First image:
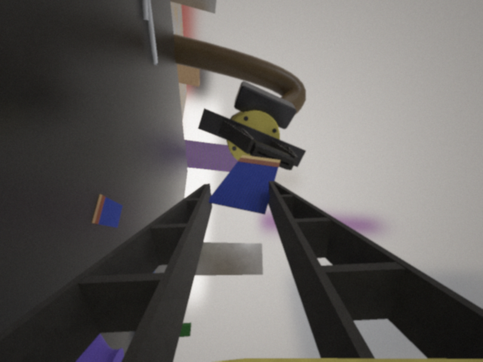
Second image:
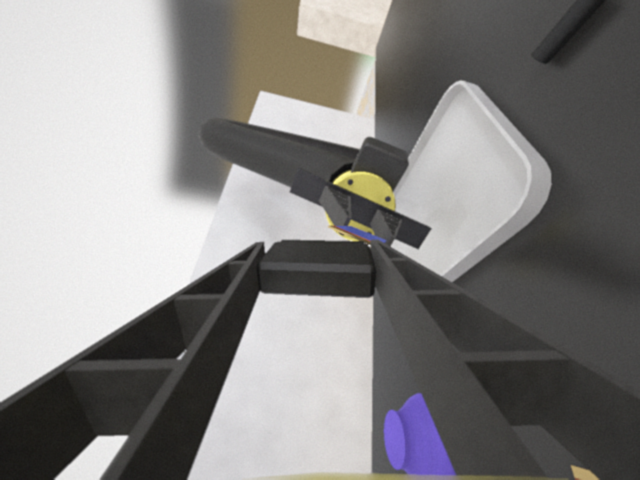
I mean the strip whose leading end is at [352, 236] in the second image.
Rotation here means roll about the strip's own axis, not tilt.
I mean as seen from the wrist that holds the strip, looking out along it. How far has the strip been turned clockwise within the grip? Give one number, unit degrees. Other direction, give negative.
+3
